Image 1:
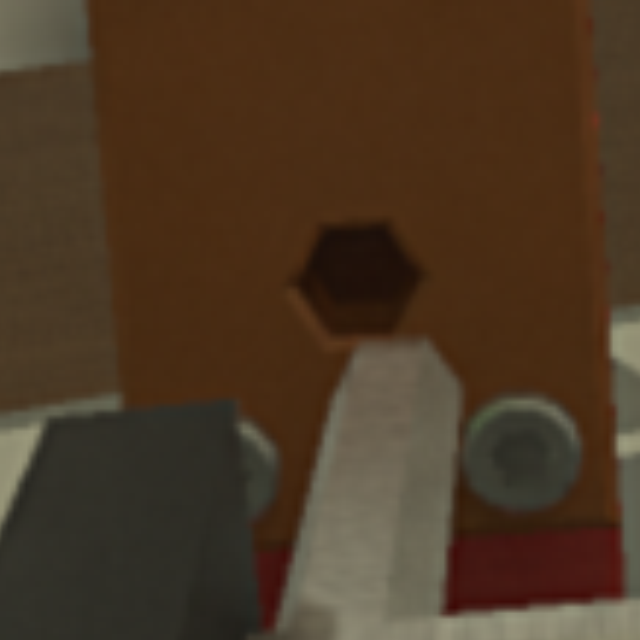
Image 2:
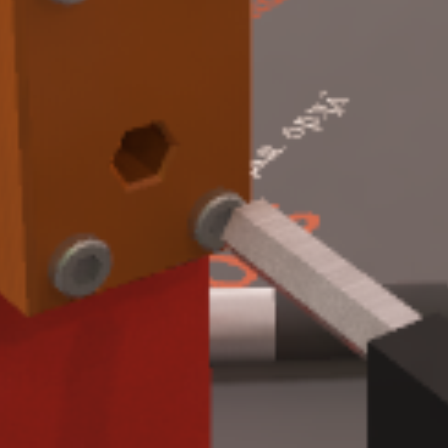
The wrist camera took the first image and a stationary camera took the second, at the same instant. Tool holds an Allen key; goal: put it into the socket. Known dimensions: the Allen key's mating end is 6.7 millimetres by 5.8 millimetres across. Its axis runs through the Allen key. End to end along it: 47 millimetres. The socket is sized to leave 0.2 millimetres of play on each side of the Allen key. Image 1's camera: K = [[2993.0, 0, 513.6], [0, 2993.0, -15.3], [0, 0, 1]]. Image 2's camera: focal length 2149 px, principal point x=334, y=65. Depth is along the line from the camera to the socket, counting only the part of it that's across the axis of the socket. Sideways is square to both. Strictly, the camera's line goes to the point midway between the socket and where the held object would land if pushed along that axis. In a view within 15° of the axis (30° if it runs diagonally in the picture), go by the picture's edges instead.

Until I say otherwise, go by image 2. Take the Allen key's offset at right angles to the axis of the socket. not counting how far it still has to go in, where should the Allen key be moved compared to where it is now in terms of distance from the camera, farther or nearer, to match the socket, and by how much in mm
nearer, 2.8 mm
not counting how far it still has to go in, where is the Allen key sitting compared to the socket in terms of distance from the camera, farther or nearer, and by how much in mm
farther, 2.8 mm
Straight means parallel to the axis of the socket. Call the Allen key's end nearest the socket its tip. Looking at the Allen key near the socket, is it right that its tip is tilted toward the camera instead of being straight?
No
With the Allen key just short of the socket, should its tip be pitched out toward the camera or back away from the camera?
Out toward the camera
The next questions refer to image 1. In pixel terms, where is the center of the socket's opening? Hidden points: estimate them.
x=357, y=284
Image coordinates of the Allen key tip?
x=397, y=391
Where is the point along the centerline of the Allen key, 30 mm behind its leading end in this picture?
x=364, y=588
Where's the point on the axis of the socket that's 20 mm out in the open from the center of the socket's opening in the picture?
x=345, y=389
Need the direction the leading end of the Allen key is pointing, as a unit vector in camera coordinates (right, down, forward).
[0.01, -0.14, 0.99]
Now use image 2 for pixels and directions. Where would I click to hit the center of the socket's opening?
x=144, y=156
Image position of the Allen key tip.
x=247, y=226
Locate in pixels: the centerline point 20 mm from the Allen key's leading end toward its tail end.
x=362, y=314
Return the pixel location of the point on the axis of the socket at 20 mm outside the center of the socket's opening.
x=251, y=238
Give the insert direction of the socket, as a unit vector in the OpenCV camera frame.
[-0.59, -0.37, 0.72]
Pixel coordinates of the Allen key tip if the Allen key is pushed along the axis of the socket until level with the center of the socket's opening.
x=164, y=163
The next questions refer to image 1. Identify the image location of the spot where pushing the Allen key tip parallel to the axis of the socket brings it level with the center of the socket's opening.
x=403, y=309
